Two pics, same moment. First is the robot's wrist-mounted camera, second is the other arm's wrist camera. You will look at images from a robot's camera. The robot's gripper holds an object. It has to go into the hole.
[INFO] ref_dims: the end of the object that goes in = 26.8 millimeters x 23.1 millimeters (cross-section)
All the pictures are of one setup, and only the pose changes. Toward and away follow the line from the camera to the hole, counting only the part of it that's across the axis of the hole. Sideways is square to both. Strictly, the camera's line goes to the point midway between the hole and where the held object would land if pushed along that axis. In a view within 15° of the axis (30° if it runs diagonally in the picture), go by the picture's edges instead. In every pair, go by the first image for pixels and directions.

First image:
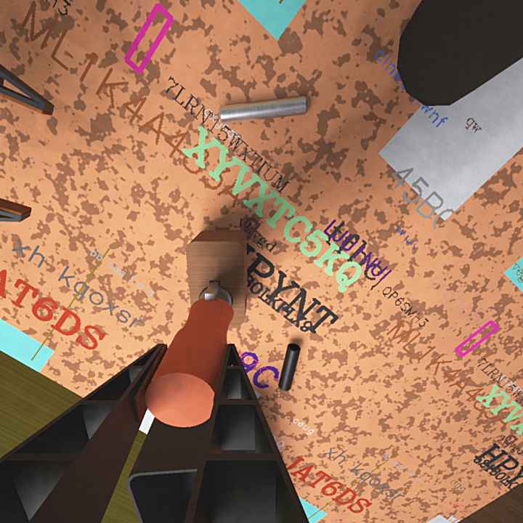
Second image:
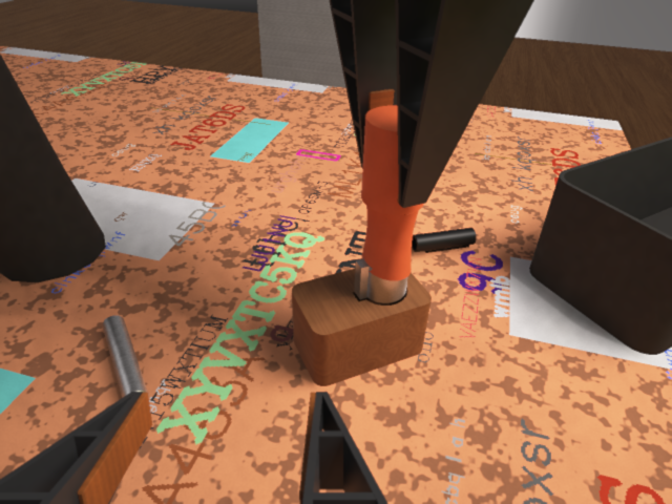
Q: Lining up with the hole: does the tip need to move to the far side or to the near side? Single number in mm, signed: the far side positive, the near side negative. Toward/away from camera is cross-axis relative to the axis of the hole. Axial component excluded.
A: 0
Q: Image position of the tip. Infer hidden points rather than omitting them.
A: (215,301)

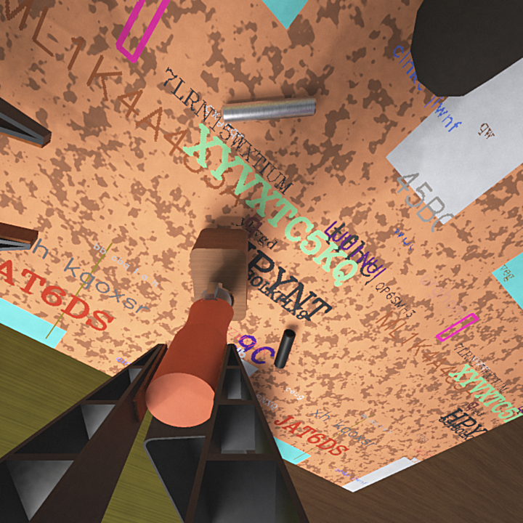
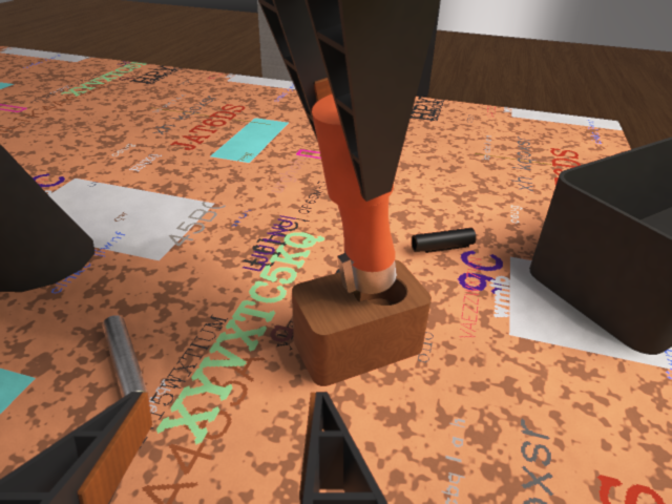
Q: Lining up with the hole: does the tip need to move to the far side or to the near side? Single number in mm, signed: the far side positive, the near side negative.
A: 7
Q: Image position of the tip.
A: (215,301)

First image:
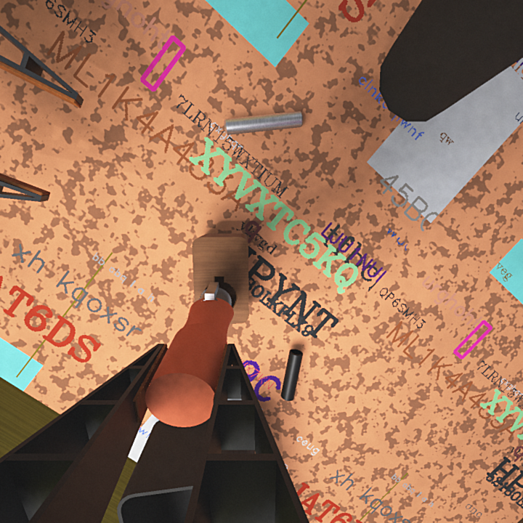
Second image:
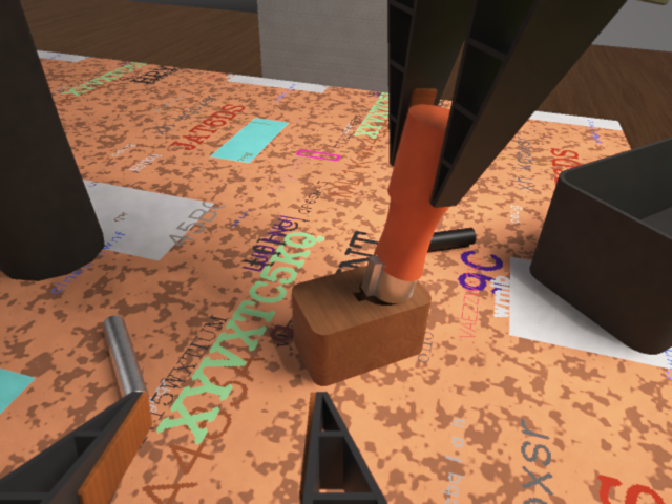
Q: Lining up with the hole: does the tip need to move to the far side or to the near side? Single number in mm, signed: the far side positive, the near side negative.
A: -3
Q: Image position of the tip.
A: (215,301)

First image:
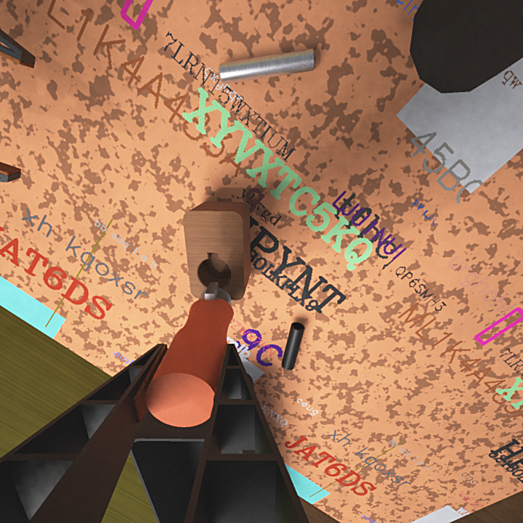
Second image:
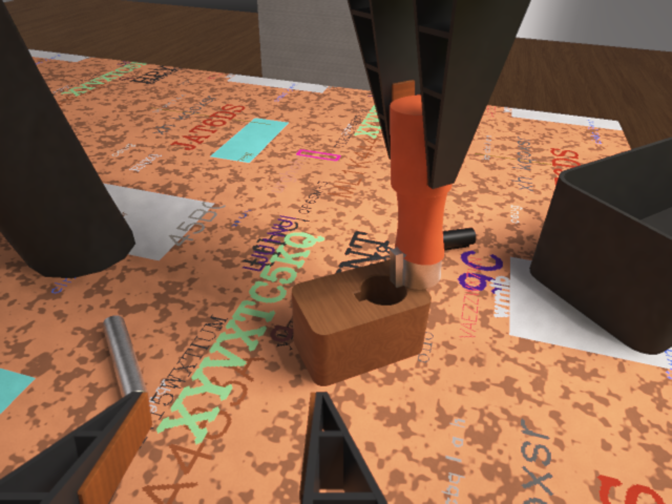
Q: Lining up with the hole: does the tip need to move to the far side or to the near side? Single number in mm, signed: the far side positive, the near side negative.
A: -18
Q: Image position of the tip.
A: (215,301)

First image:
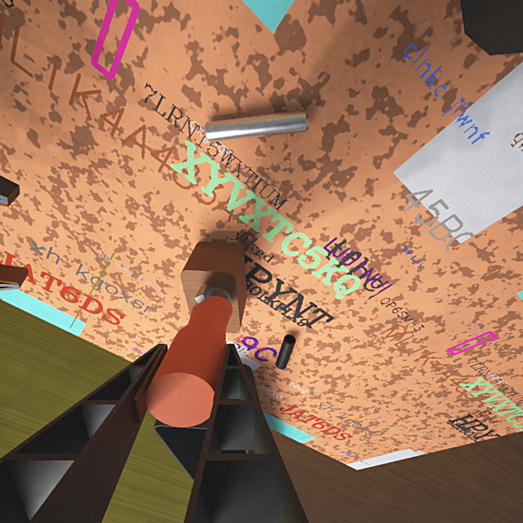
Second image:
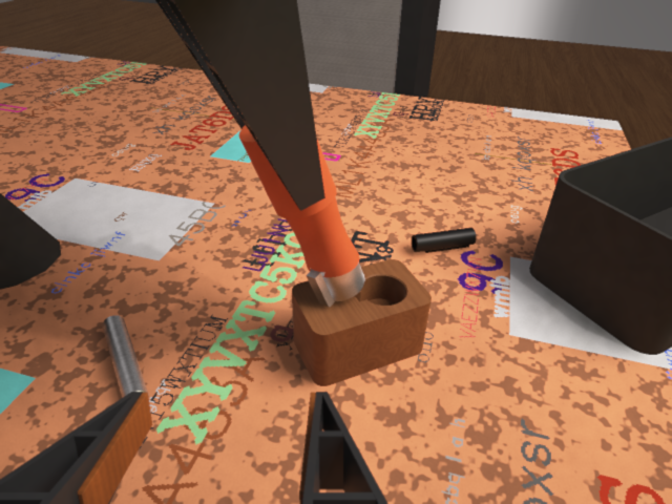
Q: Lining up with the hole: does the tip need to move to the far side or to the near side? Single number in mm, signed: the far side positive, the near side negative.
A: 21
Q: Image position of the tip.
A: (215,301)
